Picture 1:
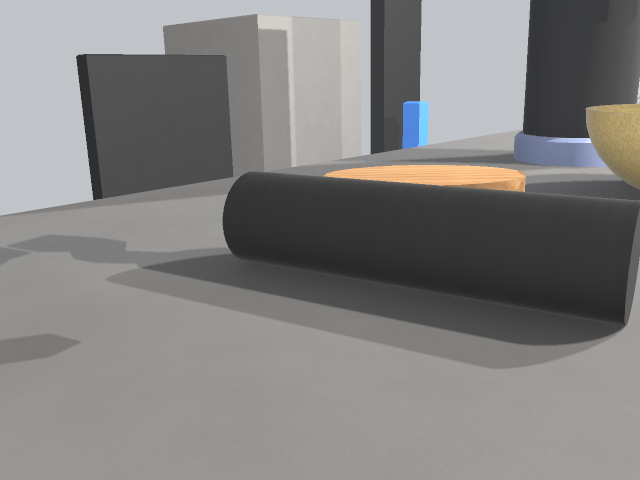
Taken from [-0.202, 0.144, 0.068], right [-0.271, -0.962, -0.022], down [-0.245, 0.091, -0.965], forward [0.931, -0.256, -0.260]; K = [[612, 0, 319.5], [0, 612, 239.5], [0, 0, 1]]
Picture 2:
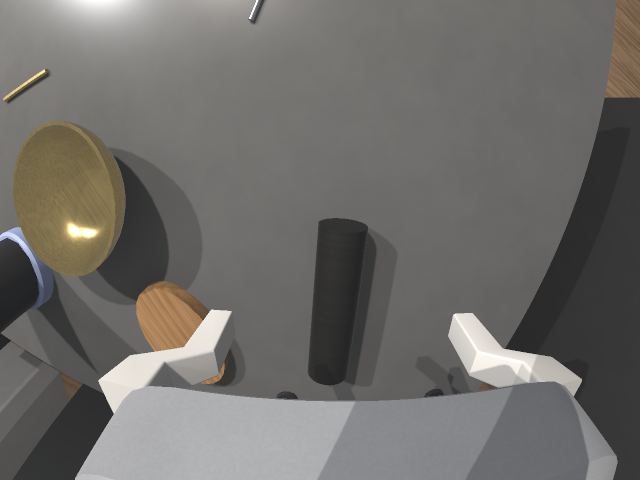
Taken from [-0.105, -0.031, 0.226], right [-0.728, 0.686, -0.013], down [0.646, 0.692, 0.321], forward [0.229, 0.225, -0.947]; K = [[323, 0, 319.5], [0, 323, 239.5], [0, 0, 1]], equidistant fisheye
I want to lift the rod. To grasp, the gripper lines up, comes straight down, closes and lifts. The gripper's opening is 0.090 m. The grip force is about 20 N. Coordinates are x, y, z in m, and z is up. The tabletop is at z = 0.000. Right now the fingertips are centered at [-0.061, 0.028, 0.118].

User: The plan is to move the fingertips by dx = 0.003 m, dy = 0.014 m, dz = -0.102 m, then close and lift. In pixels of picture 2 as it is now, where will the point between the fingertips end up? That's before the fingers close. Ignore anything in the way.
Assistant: [347, 259]

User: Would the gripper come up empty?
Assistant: No

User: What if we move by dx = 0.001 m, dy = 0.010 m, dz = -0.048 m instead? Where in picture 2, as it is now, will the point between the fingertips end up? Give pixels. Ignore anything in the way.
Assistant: [350, 290]

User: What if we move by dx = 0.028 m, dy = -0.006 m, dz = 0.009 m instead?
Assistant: [283, 369]
